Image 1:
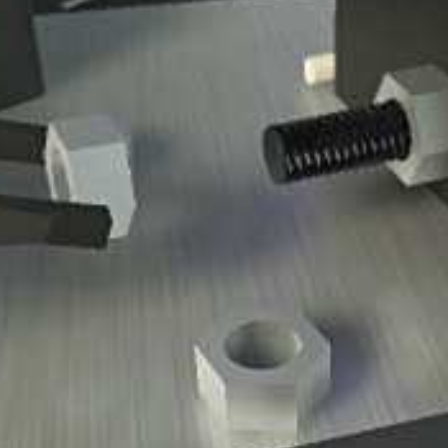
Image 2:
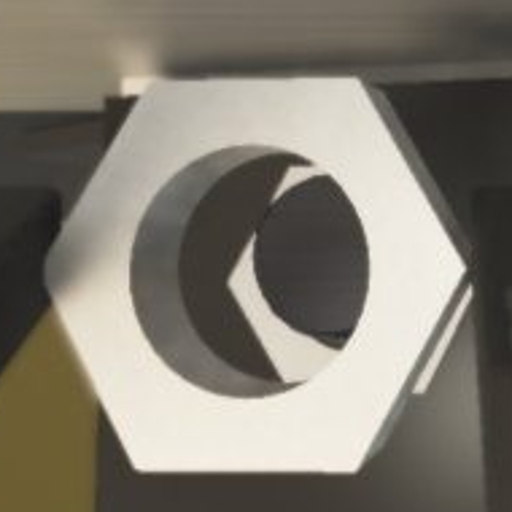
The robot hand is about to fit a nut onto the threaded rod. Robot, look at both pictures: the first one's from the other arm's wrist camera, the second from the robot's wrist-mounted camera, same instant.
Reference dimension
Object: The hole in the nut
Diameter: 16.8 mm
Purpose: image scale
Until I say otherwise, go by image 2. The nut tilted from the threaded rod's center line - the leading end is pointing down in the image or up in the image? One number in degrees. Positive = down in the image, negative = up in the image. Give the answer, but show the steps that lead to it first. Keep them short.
Leading end at (286, 265)
10 mm back along its center line: (259, 268)
If it were straight, that would be at (271, 255)
The difference has a component of 13.3 px down in the image
At about 14.75 px/mm, that's 13.3 / 14.75 = 0.9 mm
Its back end leans asin(0.9 / 10) = 5° that way, so its leading end points up in the image
=> -5
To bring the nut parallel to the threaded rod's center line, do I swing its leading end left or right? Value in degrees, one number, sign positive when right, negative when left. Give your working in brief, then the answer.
Leading end at (286, 265)
10 mm back along its center line: (259, 268)
If it were straight, that would be at (271, 255)
The difference has a component of 11.1 px left
At about 14.2 px/mm, that's 11.1 / 14.2 = 0.8 mm
Its back end leans asin(0.8 / 10) = 5° that way, so its leading end points right
=> -5
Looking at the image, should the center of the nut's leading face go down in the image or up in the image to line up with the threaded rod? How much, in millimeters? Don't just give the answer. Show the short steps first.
Leading end at (286, 265), threaded rod at (330, 253)
Gap along the axis ≈ 39.8 mm
Pushed straight on, it lands at (331, 295)
Its miss has a component of 41.7 px down in the image
Scale that way ≈ 10.69 px/mm
Offset = 41.7 / 10.69 = 3.9 mm
=> up, 3.9 mm
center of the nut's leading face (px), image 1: (116, 174)
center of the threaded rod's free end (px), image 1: (272, 156)
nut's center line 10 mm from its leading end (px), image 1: (75, 181)
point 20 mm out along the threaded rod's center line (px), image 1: (196, 172)
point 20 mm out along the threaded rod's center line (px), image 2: (310, 235)
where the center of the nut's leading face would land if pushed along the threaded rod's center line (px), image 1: (271, 142)
